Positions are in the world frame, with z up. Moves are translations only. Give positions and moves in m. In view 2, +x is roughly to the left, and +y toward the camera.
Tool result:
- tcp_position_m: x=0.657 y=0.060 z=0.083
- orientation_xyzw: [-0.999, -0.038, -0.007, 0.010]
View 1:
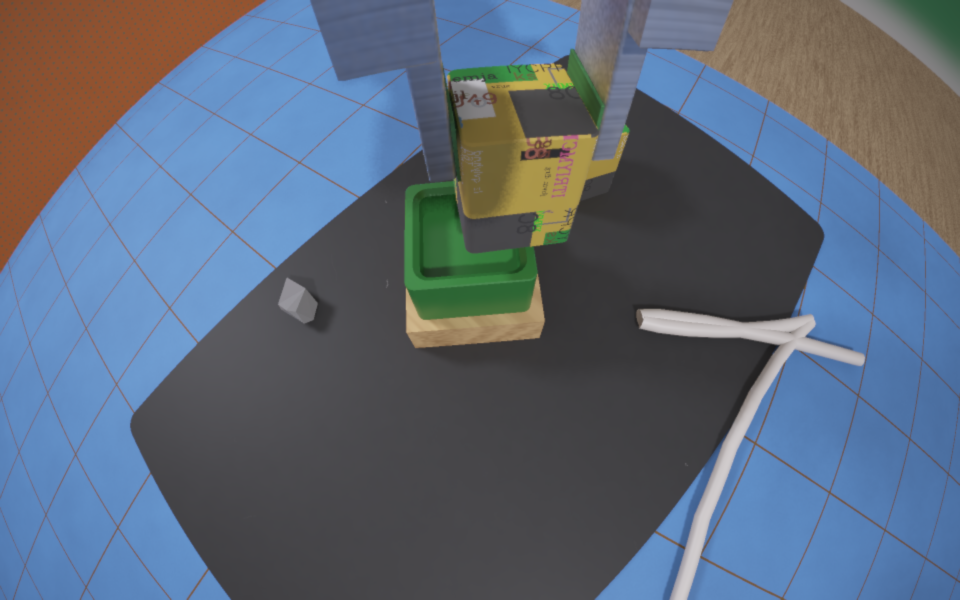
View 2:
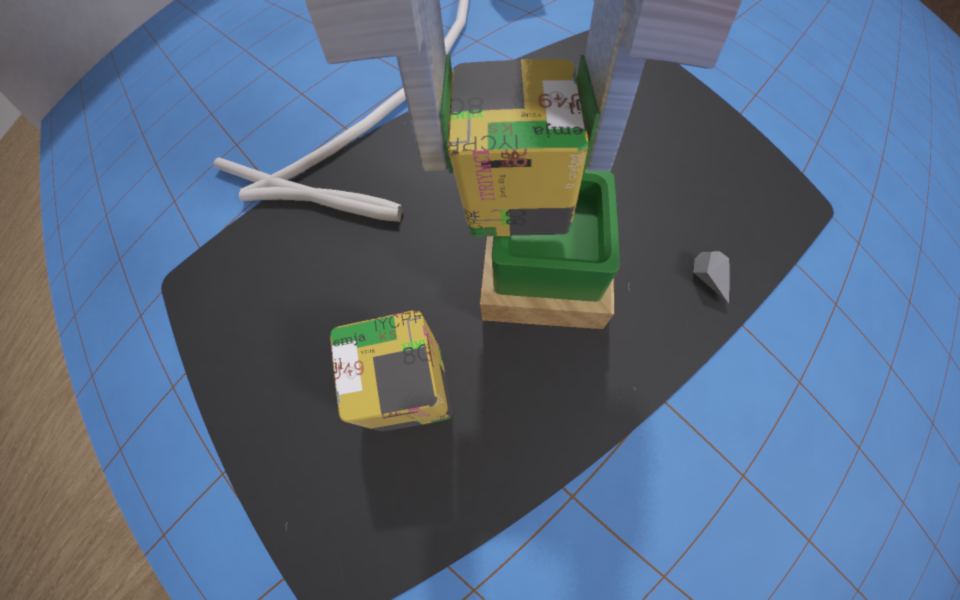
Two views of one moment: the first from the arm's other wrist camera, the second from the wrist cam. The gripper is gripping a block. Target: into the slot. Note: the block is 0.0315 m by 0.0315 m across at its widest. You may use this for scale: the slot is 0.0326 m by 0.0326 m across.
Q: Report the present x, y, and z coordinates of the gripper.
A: x=0.657 y=0.060 z=0.083

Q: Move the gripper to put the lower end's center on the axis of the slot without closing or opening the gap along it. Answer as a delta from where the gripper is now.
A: x=-0.014 y=0.000 z=0.000
